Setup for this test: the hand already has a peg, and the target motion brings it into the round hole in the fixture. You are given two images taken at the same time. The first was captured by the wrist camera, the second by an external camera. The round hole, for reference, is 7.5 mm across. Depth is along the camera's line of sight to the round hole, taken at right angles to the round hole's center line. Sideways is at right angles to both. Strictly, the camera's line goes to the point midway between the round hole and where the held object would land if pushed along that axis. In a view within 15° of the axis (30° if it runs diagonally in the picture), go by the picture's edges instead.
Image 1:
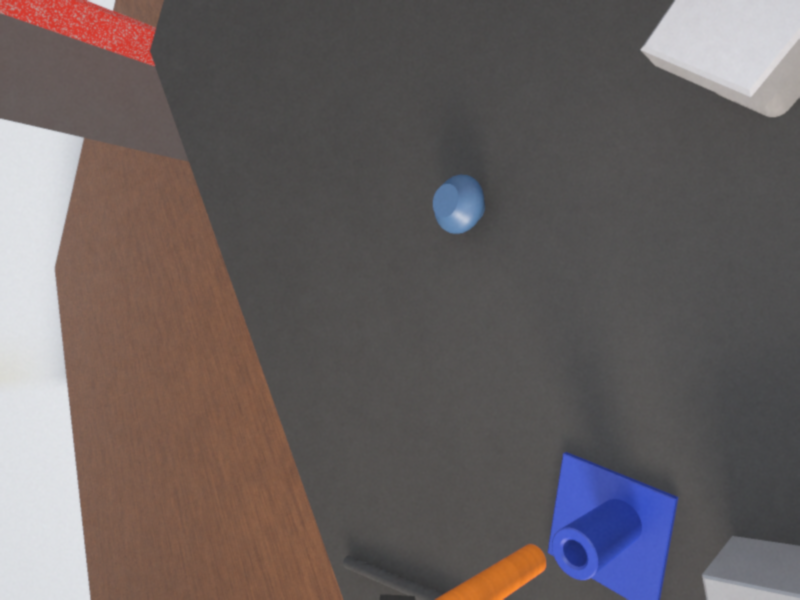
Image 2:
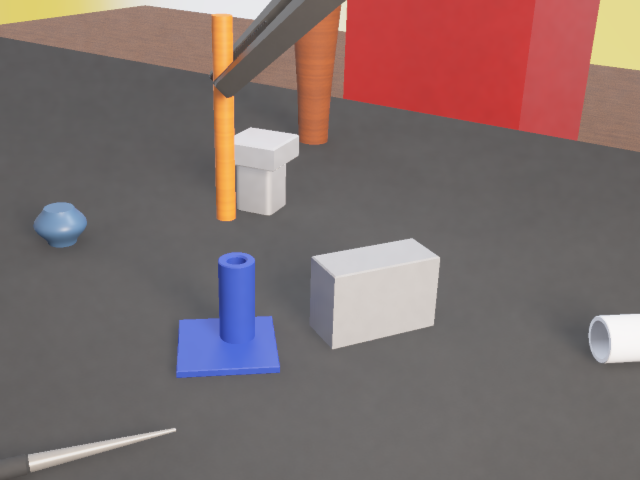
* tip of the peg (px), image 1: (534, 558)
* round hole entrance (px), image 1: (573, 553)
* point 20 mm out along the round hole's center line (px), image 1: (538, 578)
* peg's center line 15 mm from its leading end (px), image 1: (502, 578)
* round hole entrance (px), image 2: (236, 259)
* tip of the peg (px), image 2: (226, 217)
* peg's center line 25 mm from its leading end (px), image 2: (224, 155)
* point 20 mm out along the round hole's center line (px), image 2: (235, 211)
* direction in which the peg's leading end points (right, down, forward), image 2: [-0.03, 0.92, 0.40]
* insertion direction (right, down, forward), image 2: [-0.03, 0.92, 0.40]
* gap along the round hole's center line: 16.8 mm
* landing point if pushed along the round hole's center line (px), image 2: (226, 257)
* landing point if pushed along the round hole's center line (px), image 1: (563, 539)

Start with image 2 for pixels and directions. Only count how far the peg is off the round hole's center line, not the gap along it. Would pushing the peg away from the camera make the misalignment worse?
Yes

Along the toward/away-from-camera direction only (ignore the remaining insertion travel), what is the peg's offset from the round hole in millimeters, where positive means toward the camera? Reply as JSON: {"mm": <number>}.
{"mm": -2.5}
